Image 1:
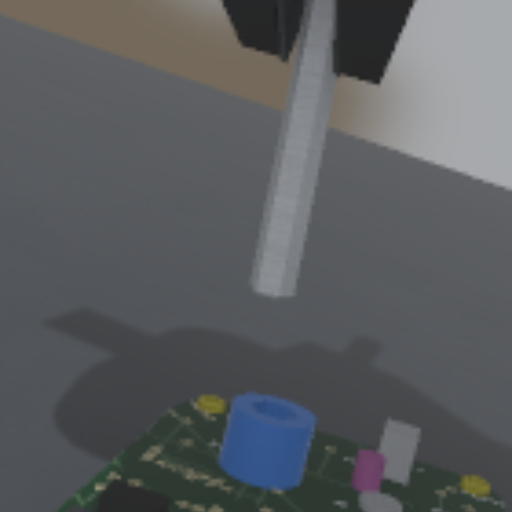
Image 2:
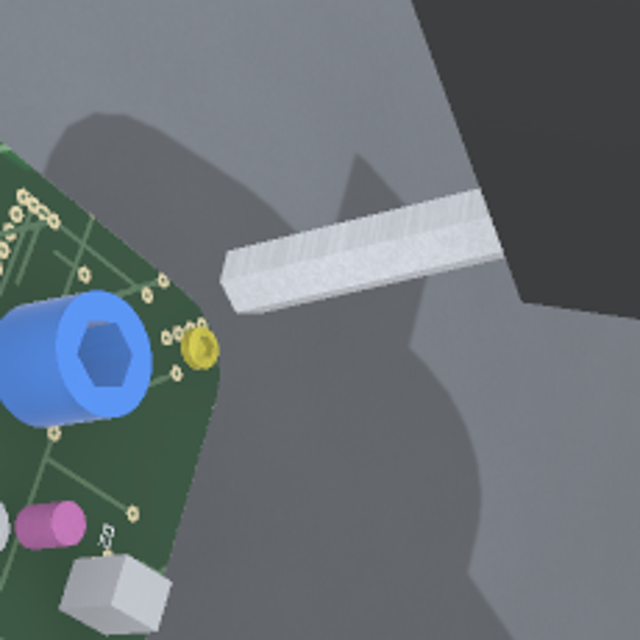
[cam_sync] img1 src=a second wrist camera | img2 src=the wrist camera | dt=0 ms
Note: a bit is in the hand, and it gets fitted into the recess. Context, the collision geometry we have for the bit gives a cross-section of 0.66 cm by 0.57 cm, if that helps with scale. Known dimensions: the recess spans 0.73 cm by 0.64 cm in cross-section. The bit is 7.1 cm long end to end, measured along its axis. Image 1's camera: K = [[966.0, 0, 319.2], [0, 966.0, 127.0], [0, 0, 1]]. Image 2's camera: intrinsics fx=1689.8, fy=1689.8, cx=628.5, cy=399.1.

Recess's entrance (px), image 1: (274, 410)
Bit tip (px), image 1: (270, 293)
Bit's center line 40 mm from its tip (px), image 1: (324, 21)
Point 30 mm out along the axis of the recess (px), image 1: (324, 211)
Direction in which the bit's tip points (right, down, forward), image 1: [-0.19, 0.98, 0.02]
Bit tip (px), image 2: (240, 283)
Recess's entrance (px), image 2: (105, 354)
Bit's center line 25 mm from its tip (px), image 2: (466, 229)
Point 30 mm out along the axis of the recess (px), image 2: (353, 311)
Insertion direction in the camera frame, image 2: [-0.88, 0.11, 0.46]
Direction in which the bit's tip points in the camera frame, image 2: [-0.88, 0.16, 0.44]
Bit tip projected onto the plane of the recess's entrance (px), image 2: (109, 308)
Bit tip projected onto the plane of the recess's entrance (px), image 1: (243, 403)

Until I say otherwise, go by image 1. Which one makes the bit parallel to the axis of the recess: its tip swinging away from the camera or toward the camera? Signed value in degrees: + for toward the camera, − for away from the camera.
0

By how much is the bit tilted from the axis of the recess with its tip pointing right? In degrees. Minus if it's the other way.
3

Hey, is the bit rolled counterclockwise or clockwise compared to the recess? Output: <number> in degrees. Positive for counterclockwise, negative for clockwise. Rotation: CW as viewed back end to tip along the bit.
1

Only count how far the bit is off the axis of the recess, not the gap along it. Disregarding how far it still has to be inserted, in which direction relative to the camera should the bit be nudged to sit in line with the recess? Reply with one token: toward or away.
away

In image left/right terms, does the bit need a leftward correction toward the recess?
No

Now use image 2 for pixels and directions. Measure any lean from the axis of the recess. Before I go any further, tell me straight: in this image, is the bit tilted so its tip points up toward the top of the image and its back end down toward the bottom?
No
